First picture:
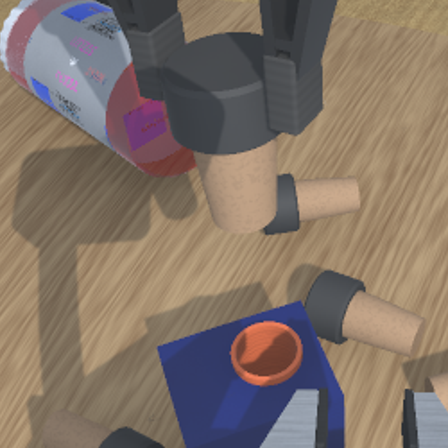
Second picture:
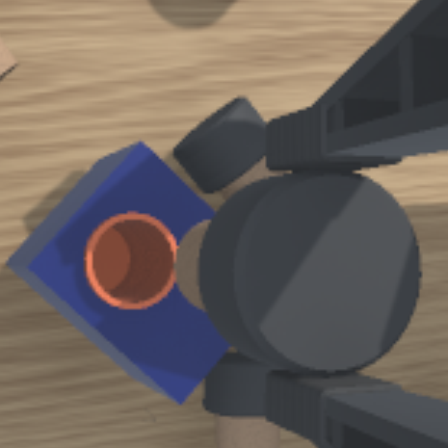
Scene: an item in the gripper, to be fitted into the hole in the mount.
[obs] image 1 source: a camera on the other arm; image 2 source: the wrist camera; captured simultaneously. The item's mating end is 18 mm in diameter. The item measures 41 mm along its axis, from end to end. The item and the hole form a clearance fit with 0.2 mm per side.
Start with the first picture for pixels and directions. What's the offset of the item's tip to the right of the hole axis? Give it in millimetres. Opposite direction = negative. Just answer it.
0.2

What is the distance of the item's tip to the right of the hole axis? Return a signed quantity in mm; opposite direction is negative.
0.2
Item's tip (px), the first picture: [244, 211]
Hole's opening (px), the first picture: [266, 350]
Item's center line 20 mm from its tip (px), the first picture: [234, 143]
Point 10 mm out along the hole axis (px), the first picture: [262, 329]
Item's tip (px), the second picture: [219, 265]
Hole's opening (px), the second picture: [133, 261]
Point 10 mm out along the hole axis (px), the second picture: [145, 261]
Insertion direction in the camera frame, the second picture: [-0.30, 0.00, 0.95]
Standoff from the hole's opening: 56.0 mm
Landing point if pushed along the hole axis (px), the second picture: [133, 260]
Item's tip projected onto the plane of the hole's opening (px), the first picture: [266, 350]
